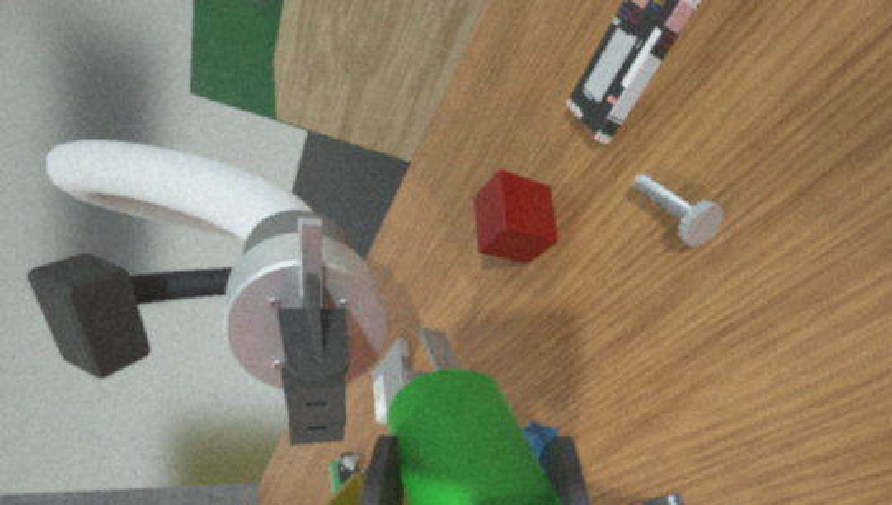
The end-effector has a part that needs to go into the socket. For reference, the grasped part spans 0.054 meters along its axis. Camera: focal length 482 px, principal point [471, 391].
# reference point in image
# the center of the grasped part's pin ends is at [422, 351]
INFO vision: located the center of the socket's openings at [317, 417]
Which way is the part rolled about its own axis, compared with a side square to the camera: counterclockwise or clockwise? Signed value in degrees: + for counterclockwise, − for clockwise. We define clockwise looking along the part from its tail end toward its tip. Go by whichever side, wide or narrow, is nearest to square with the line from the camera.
-35.5
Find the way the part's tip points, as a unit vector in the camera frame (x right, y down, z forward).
[-0.31, -0.67, 0.67]
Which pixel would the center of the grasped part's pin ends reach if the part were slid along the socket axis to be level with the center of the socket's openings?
[386, 260]
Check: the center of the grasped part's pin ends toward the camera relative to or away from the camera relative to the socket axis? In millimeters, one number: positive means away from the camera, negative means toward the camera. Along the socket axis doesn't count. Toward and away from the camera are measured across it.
-61
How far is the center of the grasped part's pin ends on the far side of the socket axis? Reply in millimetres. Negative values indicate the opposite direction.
-61
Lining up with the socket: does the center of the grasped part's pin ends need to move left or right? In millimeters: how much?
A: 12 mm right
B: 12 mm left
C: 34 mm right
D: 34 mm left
D
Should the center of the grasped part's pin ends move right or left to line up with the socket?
Left
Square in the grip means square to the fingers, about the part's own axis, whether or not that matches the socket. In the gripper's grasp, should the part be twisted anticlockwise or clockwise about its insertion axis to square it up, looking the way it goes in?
Anticlockwise
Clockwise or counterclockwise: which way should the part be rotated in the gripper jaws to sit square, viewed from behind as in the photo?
Counterclockwise
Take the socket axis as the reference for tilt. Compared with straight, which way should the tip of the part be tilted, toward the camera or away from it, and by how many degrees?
Away from the camera, 2.5°
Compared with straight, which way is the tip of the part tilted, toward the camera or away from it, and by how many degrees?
Toward the camera, 2.5°
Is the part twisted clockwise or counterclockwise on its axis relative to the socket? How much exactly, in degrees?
Clockwise, 10.5°
